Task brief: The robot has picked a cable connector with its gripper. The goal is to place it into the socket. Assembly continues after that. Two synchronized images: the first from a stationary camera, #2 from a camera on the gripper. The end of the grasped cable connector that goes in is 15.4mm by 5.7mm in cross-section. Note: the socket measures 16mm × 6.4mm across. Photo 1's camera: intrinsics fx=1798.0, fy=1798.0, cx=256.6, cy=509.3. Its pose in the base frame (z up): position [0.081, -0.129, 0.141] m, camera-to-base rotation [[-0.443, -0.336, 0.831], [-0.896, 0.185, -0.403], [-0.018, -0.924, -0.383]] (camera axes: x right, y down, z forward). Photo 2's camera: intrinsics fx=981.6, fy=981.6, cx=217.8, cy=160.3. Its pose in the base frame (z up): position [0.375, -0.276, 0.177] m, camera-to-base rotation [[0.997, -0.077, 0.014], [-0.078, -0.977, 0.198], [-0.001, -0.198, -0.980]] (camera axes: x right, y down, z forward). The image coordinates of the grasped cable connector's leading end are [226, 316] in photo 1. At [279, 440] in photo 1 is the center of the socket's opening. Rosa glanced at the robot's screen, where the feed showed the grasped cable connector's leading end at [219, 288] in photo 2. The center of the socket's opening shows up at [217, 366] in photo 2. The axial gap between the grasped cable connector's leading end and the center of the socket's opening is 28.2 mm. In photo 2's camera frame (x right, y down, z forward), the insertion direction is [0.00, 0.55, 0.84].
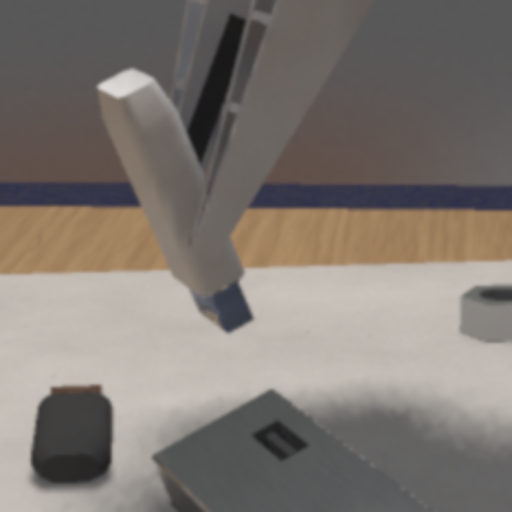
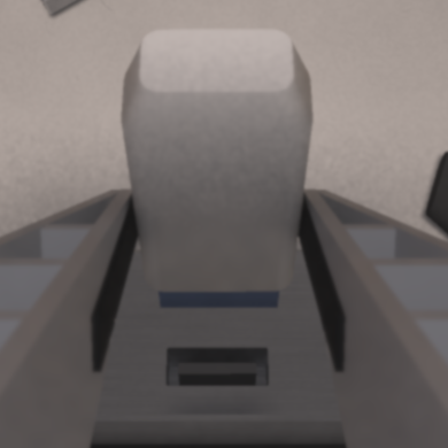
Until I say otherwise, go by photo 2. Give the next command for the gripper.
It's lined up and straight, so push it straight in.
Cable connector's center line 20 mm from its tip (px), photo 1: [186, 223]
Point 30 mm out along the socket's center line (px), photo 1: [222, 308]
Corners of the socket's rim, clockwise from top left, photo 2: [166, 347], [268, 347], [269, 386], [165, 386]
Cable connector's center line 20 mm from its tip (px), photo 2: [218, 212]
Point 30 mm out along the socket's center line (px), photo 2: [216, 281]
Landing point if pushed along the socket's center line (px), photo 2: [219, 367]
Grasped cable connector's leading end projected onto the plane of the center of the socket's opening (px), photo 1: [279, 439]
